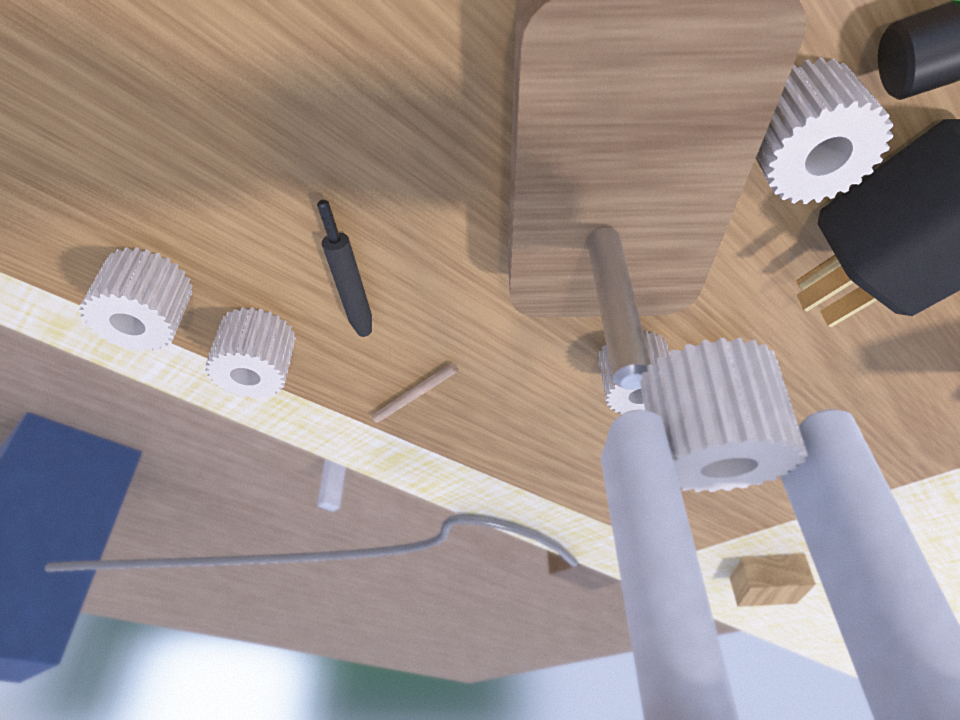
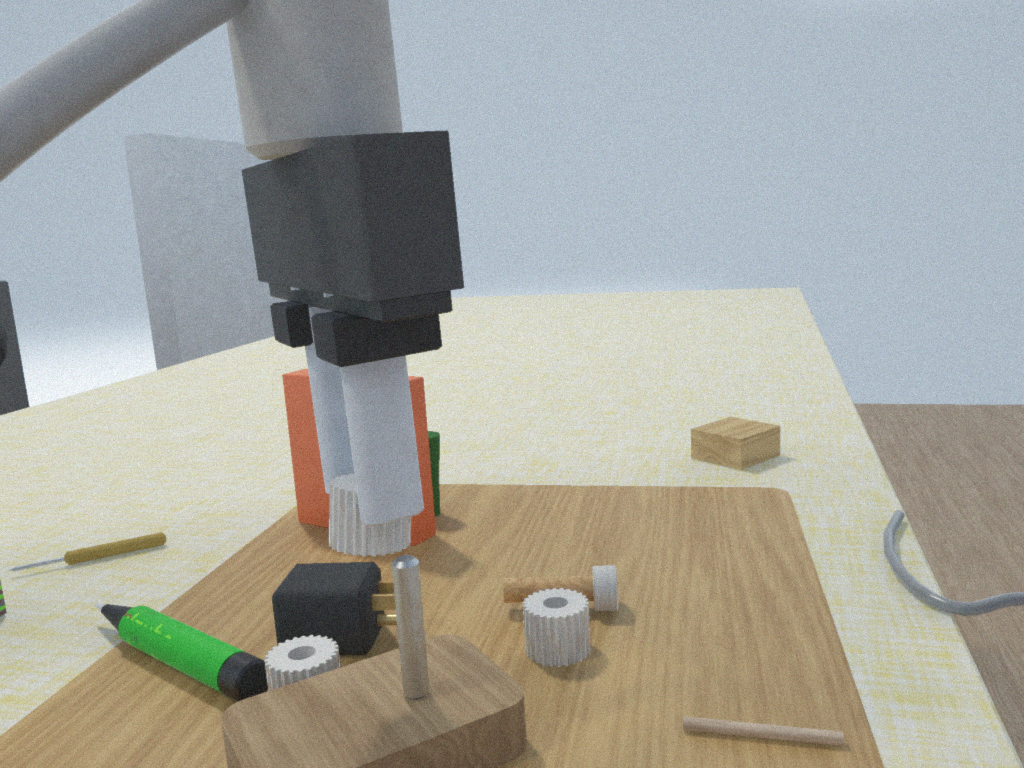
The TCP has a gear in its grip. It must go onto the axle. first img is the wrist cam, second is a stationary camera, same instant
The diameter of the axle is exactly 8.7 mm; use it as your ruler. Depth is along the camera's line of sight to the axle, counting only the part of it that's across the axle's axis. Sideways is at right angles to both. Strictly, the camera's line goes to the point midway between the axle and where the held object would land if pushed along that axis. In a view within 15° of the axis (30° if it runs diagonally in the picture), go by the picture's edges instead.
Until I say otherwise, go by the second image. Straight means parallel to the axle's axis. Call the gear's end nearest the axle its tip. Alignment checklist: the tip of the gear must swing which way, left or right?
right
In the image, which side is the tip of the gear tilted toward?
Left
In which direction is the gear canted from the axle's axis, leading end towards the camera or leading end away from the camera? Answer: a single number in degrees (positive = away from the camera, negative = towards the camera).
-2
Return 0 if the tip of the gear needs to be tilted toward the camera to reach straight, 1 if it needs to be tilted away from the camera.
1
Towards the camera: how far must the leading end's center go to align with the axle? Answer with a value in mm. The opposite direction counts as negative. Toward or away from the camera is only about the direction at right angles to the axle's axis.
9.7
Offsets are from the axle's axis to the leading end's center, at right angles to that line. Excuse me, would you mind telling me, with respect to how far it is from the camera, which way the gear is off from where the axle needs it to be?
Too far from the camera
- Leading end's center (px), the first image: (706, 373)
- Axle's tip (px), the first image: (634, 382)
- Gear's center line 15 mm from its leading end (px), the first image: (722, 441)
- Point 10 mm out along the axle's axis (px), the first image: (642, 421)
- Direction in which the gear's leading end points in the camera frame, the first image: [-0.01, -0.86, 0.51]
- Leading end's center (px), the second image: (369, 542)
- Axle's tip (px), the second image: (404, 558)
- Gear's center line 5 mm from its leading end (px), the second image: (370, 527)
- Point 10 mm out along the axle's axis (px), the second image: (402, 528)
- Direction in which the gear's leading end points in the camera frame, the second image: [-0.05, 0.99, 0.14]
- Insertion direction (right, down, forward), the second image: [0.06, 0.98, 0.20]
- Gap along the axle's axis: 2.9 mm
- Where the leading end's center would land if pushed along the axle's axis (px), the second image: (370, 551)
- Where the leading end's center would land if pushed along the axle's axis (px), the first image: (702, 362)
